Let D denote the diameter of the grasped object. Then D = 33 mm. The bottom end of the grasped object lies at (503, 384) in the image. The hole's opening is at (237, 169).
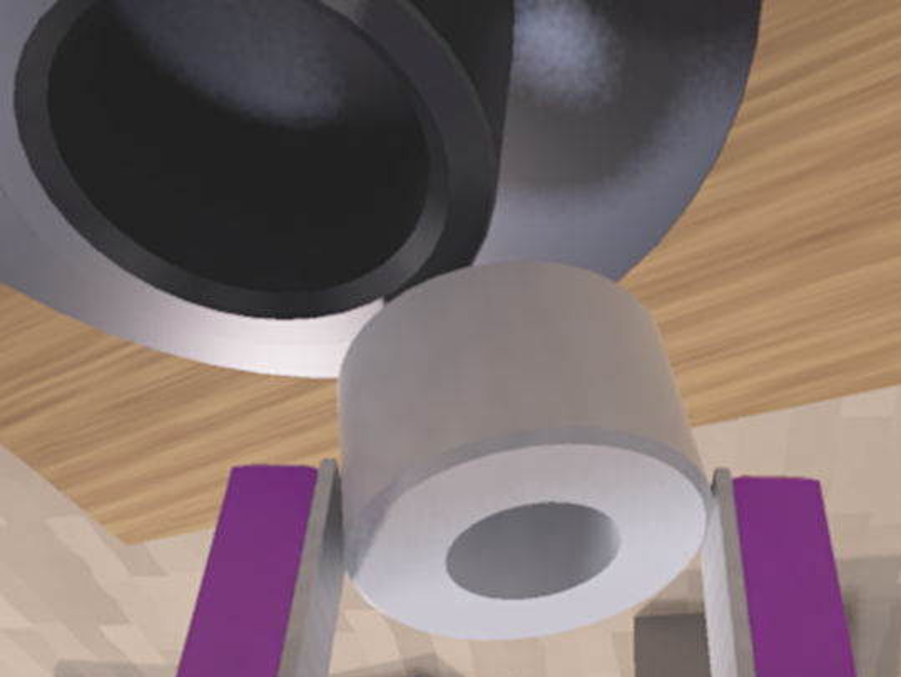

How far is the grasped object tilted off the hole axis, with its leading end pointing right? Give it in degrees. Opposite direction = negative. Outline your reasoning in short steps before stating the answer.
Leading end at (503, 384)
20 mm back along its center line: (533, 552)
If it were straight, that would be at (488, 553)
The difference has a component of 43.5 px right
At about 11.15 px/mm, that's 43.5 / 11.15 = 3.9 mm
Its rear end leans asin(3.9 / 20) = 11° that way, so its leading end points left
Final answer: -11
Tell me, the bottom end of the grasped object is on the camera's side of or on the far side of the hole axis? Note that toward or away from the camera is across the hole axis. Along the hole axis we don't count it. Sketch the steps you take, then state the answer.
Leading end at (503, 384), hole at (237, 169)
Gap along the axis ≈ 4.8 mm
Pushed straight in, it lands at (506, 349)
Its miss has a component of 115.3 px away from the camera
Scale that way ≈ 7.63 px/mm
Offset = 115.3 / 7.63 = 15.1 mm
Final answer: Far side
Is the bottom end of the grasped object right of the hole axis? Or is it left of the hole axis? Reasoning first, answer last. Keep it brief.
Leading end at (503, 384), hole at (237, 169)
Gap along the axis ≈ 4.8 mm
Pushed straight in, it lands at (506, 349)
Its miss has a component of 298.6 px right
Scale that way ≈ 10.55 px/mm
Offset = 298.6 / 10.55 = 28.3 mm
Final answer: Right
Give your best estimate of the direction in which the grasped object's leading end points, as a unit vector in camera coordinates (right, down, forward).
[-0.15, -0.75, 0.64]
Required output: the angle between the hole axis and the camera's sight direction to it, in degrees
41°
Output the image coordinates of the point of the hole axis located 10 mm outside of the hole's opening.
(209, 243)
